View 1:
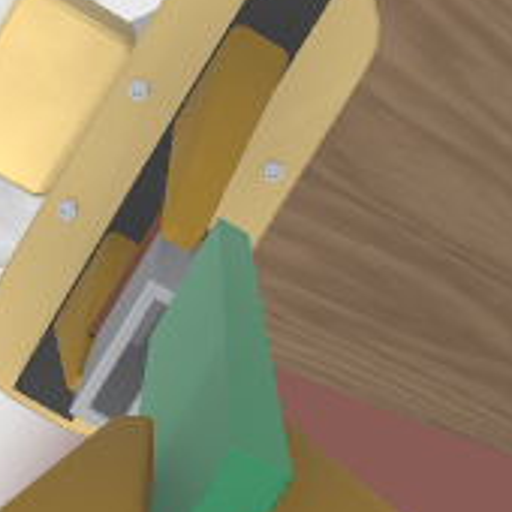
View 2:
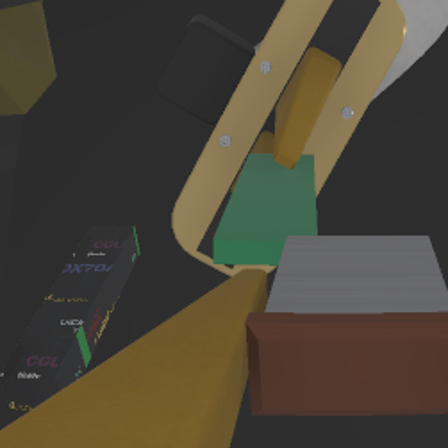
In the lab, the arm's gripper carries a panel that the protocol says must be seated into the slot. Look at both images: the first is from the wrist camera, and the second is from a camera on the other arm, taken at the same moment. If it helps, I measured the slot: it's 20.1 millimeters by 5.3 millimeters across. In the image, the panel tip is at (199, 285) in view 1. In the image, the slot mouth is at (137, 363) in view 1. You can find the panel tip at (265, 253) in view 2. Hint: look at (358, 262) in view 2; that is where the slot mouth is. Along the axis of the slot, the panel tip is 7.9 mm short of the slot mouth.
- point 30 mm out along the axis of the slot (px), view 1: (118, 439)
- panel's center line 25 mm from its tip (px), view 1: (198, 330)
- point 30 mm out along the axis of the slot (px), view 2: (357, 219)
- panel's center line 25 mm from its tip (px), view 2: (271, 219)
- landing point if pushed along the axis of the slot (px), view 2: (260, 266)
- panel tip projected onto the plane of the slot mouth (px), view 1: (201, 270)
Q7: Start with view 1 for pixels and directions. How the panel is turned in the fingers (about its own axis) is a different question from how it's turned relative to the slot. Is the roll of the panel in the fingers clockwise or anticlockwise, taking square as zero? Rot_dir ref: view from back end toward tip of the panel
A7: clockwise
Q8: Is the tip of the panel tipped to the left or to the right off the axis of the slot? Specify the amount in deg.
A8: 1° left
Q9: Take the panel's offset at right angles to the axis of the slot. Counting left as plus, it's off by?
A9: -6.6 mm
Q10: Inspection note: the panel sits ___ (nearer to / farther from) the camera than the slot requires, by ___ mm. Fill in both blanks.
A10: Nearer to, 16.1 mm
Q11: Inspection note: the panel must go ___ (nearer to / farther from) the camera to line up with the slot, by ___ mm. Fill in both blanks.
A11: Farther from, 16.1 mm
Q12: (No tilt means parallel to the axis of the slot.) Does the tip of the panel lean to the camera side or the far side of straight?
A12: It leans to the far side, by 3°.
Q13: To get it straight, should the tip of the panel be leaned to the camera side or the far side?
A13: Lean it 3° to the camera side.
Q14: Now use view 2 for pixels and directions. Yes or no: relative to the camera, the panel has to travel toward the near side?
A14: Yes
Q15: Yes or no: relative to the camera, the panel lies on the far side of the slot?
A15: Yes
